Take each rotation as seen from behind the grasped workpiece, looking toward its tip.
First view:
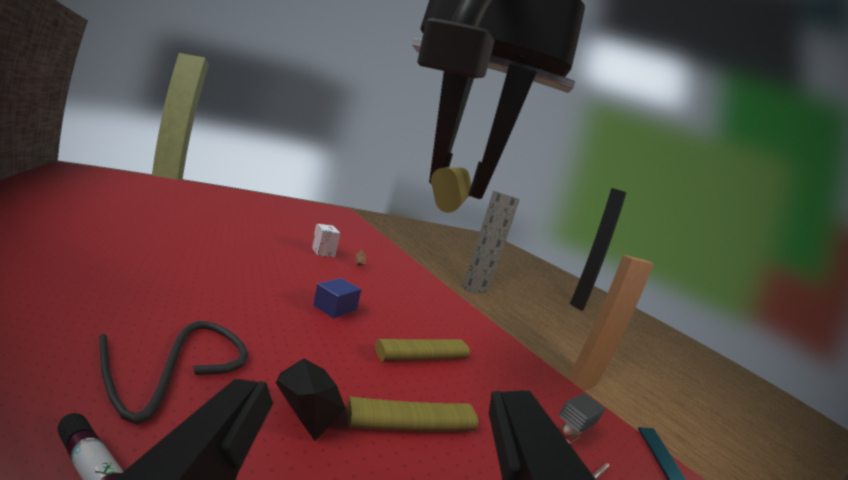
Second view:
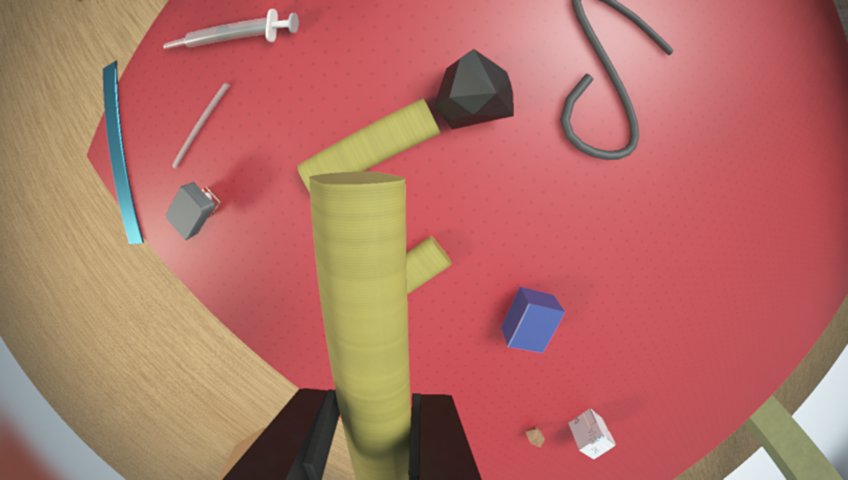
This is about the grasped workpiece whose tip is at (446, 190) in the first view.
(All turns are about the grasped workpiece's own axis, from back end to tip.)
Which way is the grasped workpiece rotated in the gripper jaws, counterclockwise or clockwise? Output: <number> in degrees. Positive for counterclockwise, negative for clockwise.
-28
